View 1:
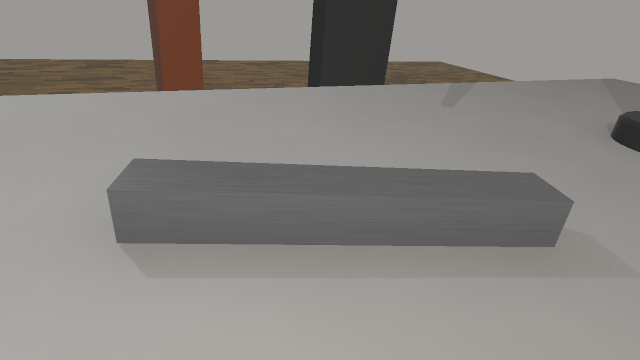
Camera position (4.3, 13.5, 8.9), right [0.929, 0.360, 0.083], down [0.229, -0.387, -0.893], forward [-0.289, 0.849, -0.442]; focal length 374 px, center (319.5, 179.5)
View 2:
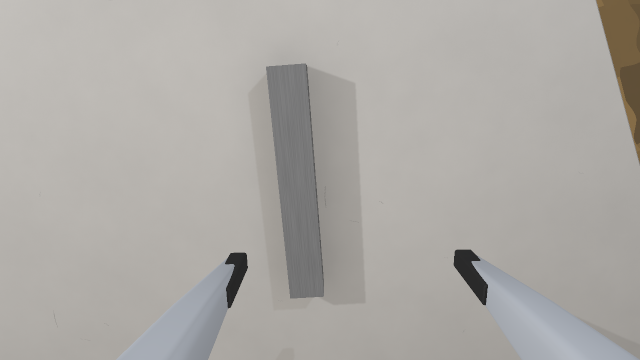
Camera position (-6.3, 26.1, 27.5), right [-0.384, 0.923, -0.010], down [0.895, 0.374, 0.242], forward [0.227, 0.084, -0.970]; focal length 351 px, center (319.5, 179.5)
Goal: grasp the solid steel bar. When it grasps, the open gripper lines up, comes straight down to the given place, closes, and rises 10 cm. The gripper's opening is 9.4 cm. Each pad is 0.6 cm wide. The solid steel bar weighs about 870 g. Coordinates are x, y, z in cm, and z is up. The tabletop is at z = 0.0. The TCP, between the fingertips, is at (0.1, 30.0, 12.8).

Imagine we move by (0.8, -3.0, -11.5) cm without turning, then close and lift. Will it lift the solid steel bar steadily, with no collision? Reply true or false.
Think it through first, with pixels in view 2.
Open fingertips: (239, 186) and (360, 184)
Their height above the table: 1.3 cm
Way in: clear.
The fingers overlap it by 1.0 cm from their tips.
Width at the pads: 2.7 cm
Once gripped, the pads press on it head-on.
Weight: about 870 g
Center of mass: (298, 186), 0.1 cm horizontally from the middle of where it's gripped
The pads can hold that.
Answer: true

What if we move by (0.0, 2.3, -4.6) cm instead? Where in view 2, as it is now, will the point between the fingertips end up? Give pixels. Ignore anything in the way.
(380, 237)

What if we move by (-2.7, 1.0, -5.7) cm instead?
(377, 183)

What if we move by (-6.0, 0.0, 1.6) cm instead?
(416, 144)

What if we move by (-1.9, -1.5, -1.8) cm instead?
(335, 198)

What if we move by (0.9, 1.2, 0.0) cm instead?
(366, 285)

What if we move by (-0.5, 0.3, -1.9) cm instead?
(357, 237)
